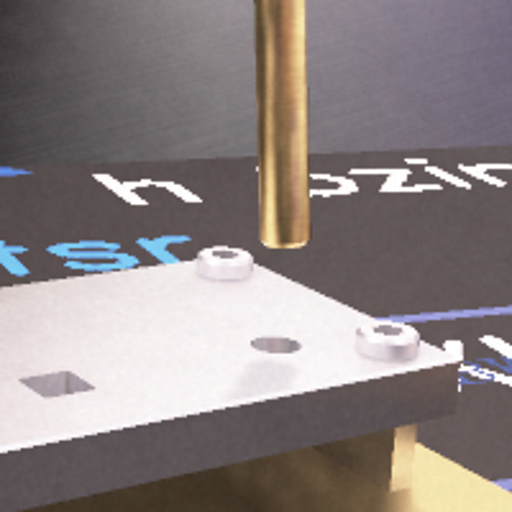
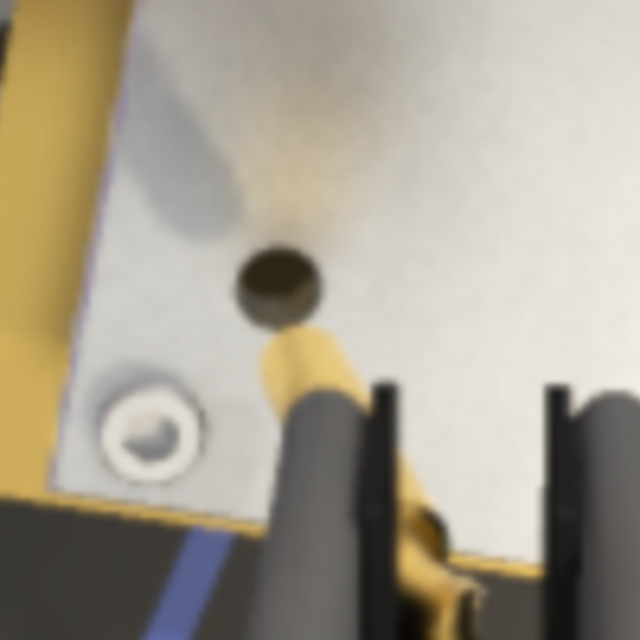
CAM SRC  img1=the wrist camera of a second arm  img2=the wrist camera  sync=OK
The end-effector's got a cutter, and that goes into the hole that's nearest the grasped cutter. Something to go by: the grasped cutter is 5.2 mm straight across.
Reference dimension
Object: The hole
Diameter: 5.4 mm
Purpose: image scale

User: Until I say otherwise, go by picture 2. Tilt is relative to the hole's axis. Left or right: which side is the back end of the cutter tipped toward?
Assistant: Right
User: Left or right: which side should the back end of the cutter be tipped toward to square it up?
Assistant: Left
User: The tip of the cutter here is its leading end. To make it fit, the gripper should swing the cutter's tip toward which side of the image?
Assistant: Right
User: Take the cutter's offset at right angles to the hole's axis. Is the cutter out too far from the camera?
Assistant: Yes
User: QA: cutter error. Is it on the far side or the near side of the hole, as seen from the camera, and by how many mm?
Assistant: Far side, 1 mm
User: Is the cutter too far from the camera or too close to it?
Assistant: Too far from the camera, by 1 mm.
